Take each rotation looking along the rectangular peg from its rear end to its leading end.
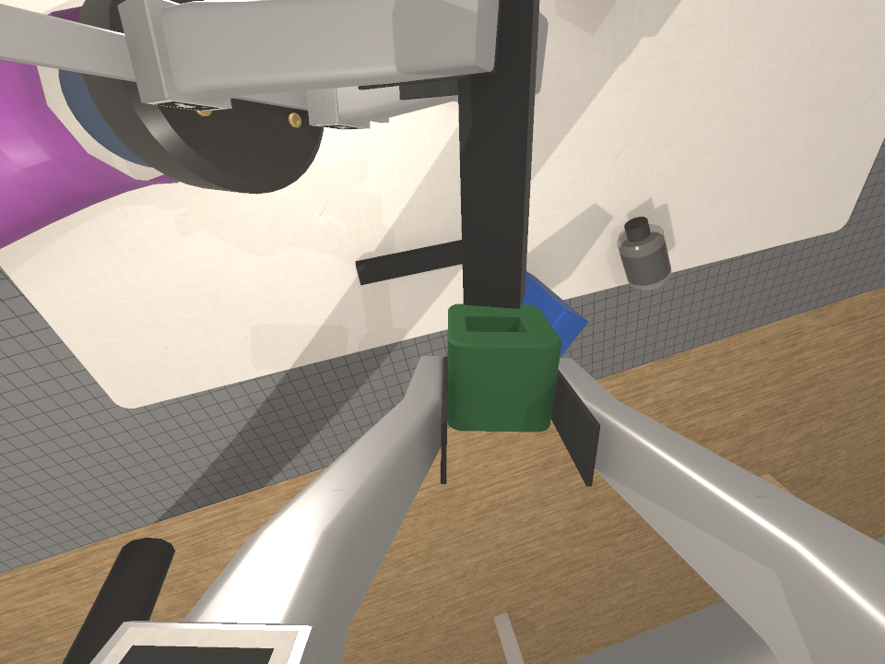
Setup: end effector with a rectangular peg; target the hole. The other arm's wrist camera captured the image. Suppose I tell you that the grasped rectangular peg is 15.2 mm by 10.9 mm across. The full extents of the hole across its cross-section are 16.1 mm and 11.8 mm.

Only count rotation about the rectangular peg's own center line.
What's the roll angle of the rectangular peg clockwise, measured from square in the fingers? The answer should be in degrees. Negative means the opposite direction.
-17

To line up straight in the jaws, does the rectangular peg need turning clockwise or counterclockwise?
clockwise

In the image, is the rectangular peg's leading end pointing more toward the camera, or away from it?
away
